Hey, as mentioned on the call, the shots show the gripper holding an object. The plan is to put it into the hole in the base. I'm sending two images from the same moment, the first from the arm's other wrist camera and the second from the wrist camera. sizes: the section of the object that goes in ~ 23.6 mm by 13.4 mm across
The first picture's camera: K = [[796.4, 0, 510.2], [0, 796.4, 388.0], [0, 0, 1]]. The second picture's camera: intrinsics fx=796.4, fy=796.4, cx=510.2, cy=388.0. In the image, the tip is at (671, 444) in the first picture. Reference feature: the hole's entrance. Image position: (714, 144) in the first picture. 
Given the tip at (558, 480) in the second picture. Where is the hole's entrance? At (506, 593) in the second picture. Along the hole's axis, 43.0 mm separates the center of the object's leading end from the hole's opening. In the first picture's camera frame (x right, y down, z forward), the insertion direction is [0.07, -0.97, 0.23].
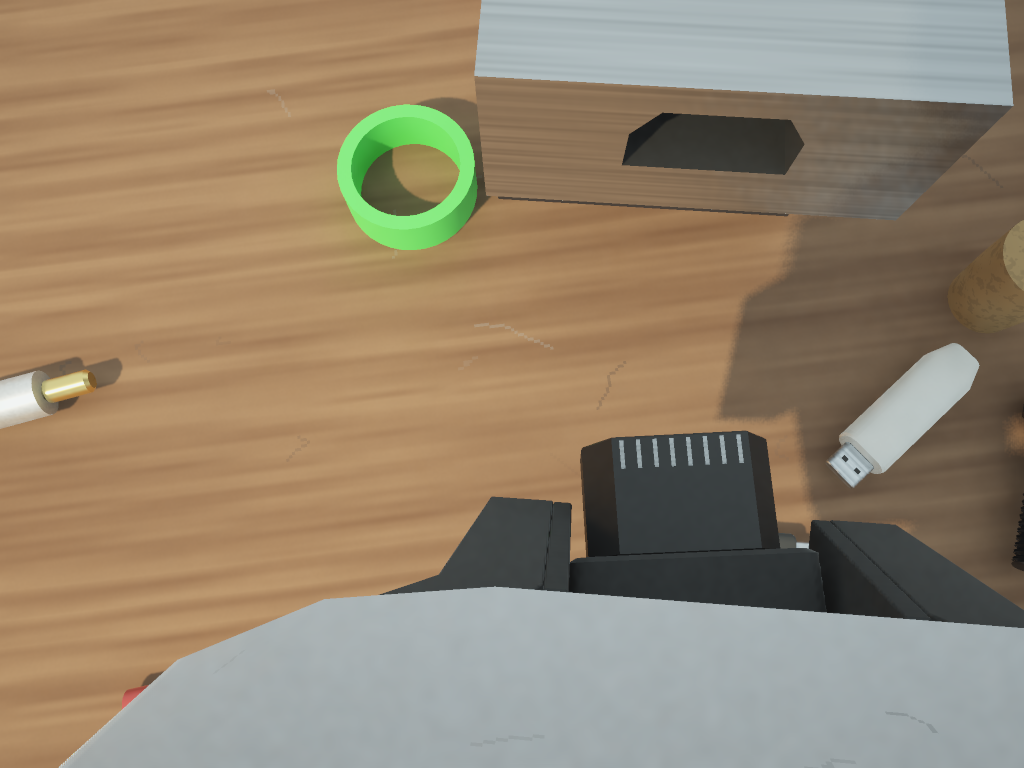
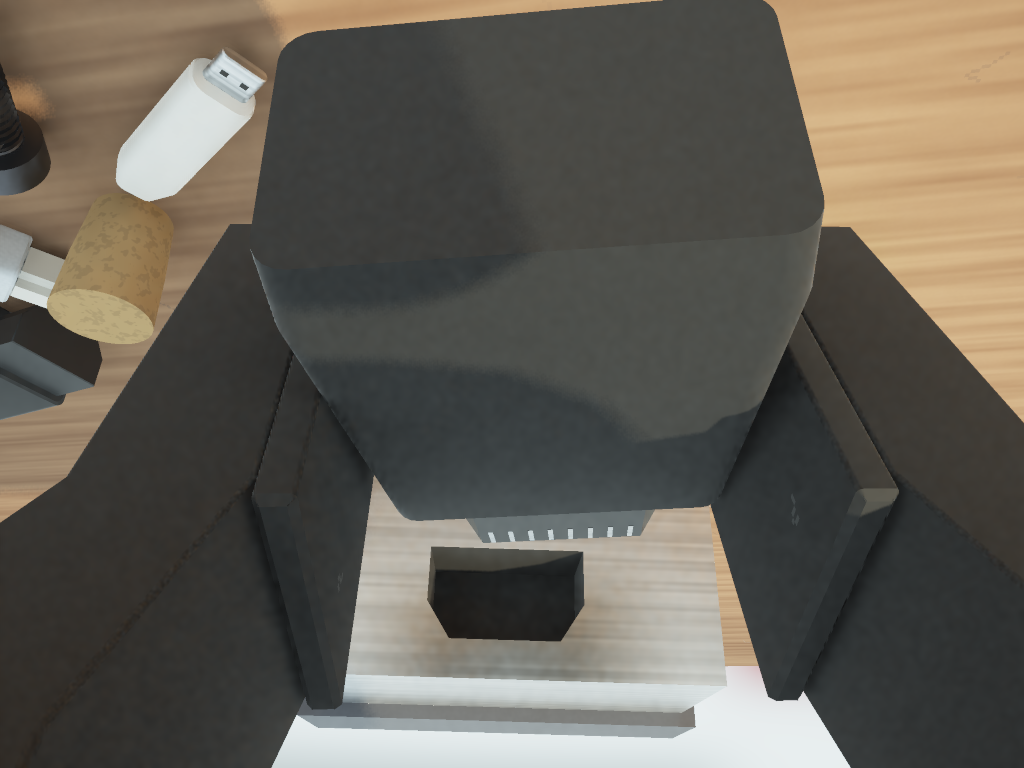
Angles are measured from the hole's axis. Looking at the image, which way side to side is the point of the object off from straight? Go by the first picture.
Left

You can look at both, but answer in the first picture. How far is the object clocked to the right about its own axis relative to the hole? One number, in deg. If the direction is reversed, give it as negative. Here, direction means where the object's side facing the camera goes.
-3

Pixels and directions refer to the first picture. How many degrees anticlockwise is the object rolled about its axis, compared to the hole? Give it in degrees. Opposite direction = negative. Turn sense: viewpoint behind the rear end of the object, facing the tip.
3
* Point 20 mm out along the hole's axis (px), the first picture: (711, 277)
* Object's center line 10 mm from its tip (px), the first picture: (679, 521)
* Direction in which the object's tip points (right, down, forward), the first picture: [-0.04, -0.96, 0.27]
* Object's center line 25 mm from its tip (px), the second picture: (548, 371)
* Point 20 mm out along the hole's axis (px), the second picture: (509, 554)
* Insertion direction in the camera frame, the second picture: [-0.03, 0.48, 0.87]
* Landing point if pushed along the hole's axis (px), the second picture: (535, 585)
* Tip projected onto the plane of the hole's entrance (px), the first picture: (679, 148)

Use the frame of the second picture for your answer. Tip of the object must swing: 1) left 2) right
1
